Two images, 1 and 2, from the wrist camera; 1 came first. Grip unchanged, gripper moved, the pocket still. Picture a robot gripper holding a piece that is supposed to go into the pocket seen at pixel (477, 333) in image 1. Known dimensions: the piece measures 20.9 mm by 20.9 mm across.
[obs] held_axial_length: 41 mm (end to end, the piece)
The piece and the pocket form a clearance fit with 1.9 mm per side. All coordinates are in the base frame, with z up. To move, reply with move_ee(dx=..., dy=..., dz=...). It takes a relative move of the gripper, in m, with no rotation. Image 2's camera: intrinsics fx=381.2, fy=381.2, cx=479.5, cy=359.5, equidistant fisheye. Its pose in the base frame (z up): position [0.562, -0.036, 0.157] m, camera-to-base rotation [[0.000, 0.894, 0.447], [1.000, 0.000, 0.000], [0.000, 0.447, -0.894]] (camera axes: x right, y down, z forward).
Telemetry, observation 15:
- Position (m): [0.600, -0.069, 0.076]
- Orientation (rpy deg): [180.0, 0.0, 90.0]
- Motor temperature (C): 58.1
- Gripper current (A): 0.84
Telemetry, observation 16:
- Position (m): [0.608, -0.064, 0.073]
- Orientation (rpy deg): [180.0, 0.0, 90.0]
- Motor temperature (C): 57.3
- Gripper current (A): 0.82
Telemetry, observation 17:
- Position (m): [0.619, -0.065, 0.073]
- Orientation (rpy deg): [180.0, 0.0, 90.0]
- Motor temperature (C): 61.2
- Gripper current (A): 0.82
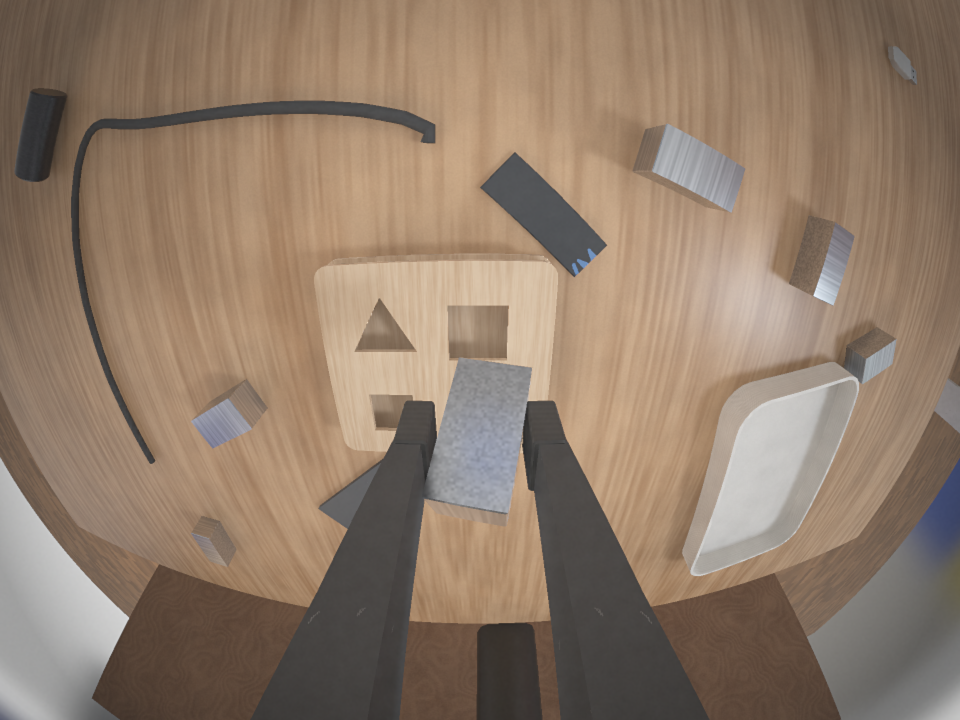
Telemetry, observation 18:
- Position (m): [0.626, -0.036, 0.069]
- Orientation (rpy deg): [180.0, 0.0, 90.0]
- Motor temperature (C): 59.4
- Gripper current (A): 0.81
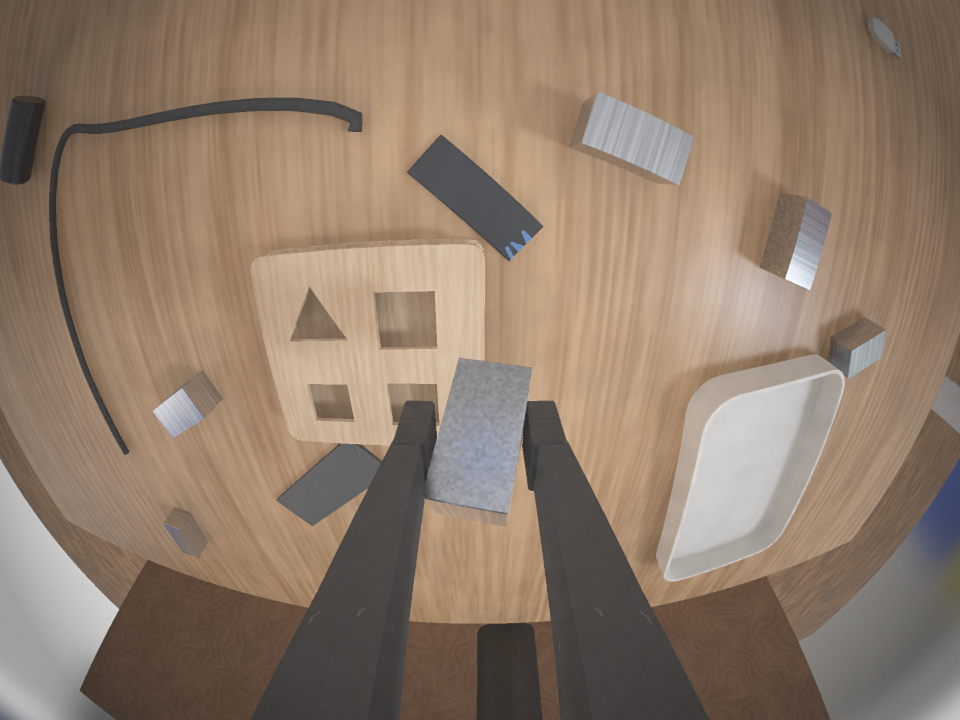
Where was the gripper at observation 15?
[0.600, -0.069, 0.076]
